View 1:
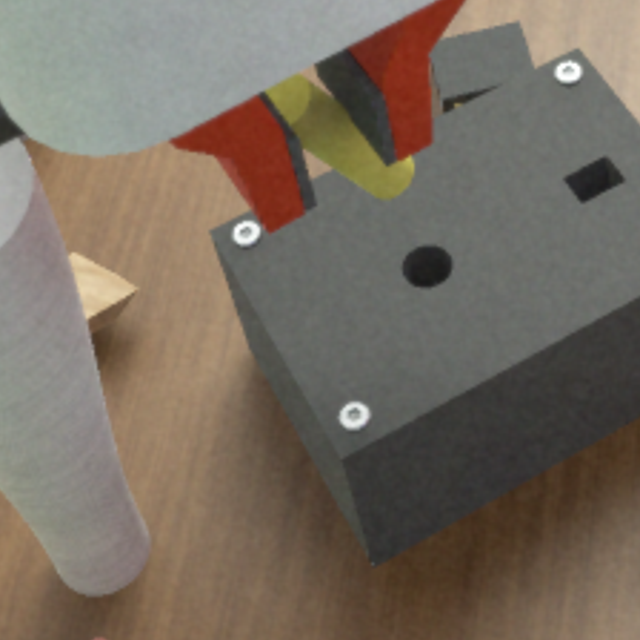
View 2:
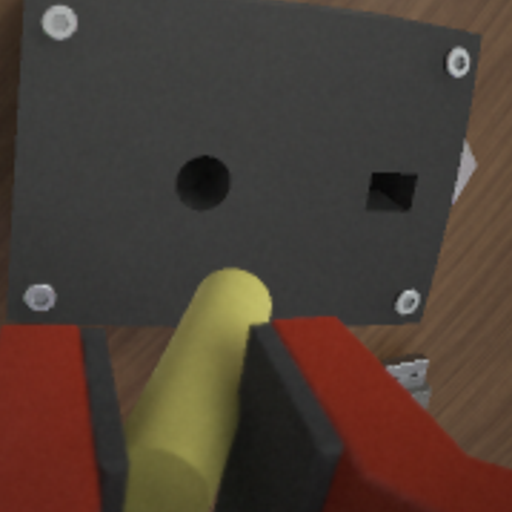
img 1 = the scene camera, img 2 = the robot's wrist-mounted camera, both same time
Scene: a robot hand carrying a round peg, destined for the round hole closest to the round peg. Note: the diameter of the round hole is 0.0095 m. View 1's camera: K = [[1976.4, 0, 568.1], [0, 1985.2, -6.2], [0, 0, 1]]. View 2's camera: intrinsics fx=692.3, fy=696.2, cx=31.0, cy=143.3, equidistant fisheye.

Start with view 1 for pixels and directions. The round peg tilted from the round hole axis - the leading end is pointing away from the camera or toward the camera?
away

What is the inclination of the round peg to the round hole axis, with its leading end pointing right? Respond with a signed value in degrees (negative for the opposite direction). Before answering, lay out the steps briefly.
Leading end at (389, 173)
30 mm back along its center line: (297, 108)
If it were straight, that would be at (365, 58)
The difference has a component of 76.7 px left
At about 6.42 px/mm, that's 76.7 / 6.42 = 11.9 mm
Its rear end leans asin(11.9 / 30) = 23° that way, so its leading end points right
Answer: 23

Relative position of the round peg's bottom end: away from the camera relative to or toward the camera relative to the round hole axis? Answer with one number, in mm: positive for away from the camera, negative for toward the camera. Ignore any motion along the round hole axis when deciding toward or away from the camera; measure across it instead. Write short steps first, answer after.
View 1: leading end at (389, 173), round hole at (427, 266)
View 2: leading end at (232, 304), round hole at (203, 183)
Let g be the gap along the axis, d the offset away from view 1's camera, and s the offset to the right in view 1
s ≈ -3.1 mm
In view 1 it looks 16.5 mm out along the axis: 0.57 g + 0.82 d + 0.01 s = 16.5
In view 2 it looks 13.5 mm out along the axis: 0.39 g - 0.45 d + 0.8 s = 13.5
Solving: g = 35.6 mm, d = -4.6 mm
Answer: -4.6

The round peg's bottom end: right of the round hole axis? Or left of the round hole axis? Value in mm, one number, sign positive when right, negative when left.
-3.1
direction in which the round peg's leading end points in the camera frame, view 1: [0.41, 0.41, 0.81]
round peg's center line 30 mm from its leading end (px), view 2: (165, 464)
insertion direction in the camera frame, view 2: [0.00, -0.26, 0.97]
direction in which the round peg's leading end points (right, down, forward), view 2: [0.43, -0.23, 0.87]
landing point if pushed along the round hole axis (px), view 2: (175, 202)
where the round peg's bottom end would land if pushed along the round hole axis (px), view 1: (415, 290)
